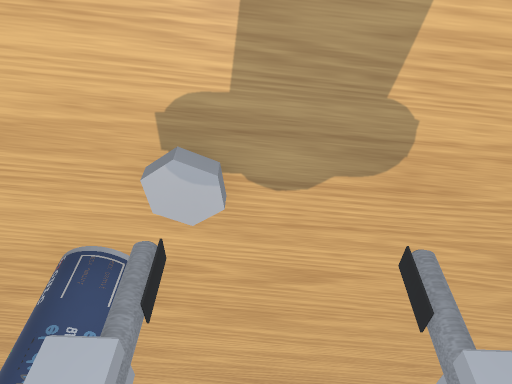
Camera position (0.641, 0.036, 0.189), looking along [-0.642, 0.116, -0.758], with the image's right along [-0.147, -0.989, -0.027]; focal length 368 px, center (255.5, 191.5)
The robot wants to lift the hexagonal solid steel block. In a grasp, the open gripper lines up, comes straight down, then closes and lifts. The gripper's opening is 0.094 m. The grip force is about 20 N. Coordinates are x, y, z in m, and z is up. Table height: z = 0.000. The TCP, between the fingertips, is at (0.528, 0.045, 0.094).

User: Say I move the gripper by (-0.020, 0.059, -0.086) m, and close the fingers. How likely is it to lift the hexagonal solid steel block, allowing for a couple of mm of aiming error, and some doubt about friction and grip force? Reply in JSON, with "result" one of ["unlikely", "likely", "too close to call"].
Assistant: {"result": "likely"}

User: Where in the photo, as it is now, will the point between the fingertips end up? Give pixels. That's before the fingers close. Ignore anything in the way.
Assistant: (188, 173)

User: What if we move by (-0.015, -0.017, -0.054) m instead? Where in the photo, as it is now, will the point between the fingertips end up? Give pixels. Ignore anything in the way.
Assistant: (314, 189)

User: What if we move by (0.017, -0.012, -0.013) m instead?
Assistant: (308, 194)

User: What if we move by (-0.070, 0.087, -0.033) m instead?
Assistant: (151, 294)

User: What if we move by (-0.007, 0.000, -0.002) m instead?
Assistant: (284, 260)
